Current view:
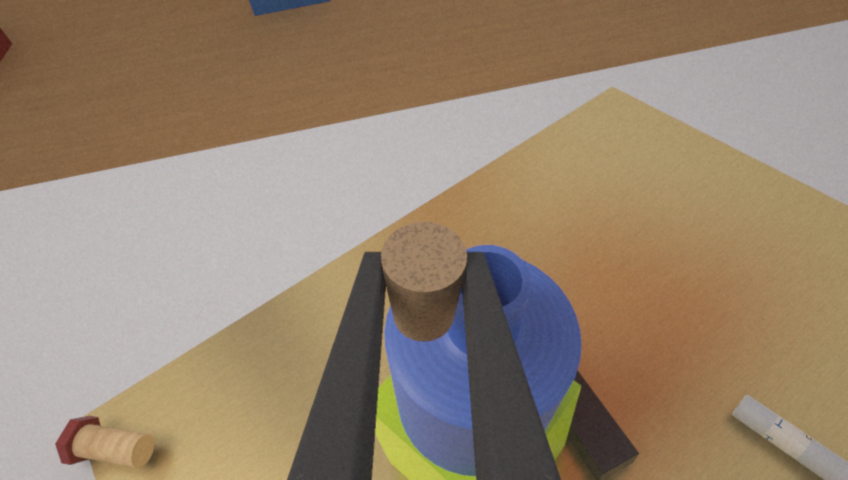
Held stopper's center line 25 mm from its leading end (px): (423, 264)
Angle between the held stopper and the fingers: 75°
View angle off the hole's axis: 32°
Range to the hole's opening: 15.8 cm
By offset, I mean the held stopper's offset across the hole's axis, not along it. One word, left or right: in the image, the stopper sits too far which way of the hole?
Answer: left
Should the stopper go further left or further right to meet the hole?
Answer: right
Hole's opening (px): (489, 279)
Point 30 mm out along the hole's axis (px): (498, 217)
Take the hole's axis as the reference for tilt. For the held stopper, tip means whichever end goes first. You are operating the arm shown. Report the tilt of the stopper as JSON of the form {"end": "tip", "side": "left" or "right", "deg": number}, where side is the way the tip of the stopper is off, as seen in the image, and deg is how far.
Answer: {"end": "tip", "side": "left", "deg": 2}
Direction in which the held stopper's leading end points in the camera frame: [0.00, 0.60, 0.80]
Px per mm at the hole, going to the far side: 2.9
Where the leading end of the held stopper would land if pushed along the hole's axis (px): (424, 317)
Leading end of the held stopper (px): (423, 313)
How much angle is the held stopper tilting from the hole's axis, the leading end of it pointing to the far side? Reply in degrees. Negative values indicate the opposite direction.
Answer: -1
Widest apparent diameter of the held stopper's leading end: 61 px
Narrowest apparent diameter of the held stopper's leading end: 54 px
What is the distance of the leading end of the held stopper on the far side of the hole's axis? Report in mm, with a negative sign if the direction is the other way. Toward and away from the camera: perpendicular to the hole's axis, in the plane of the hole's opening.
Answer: -14.1
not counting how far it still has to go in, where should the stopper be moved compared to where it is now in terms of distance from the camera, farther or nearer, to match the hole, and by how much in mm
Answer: farther, 14.1 mm
